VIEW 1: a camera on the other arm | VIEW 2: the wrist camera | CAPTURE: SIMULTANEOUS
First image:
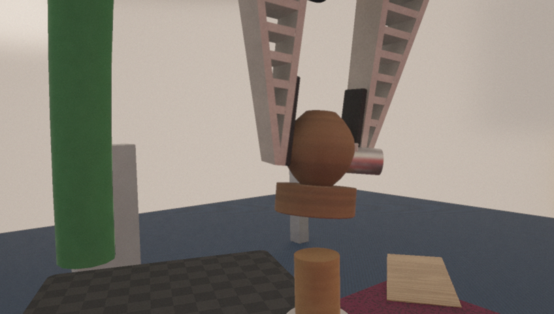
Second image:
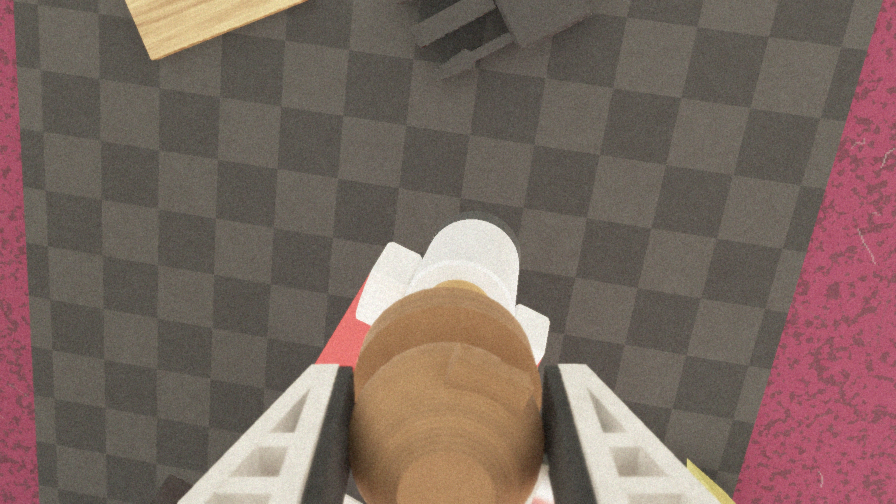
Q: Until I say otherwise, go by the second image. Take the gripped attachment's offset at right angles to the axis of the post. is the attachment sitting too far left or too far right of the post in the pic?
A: too far right
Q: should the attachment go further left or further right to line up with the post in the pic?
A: further left
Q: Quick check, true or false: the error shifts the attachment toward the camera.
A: True
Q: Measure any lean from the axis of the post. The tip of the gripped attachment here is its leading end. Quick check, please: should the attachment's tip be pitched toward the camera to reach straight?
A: Yes
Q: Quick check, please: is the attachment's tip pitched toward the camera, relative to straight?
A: No
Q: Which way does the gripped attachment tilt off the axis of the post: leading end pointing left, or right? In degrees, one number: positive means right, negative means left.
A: -6
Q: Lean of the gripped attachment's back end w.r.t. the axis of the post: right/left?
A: right
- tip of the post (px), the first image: (316, 254)
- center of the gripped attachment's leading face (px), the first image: (314, 213)
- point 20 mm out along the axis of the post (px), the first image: (315, 186)
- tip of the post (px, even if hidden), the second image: (443, 360)
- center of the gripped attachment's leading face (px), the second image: (446, 369)
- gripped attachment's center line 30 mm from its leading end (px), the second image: (445, 494)
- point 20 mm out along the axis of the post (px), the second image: (423, 428)
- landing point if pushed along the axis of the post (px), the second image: (455, 337)
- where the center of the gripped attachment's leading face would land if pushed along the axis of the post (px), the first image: (314, 249)
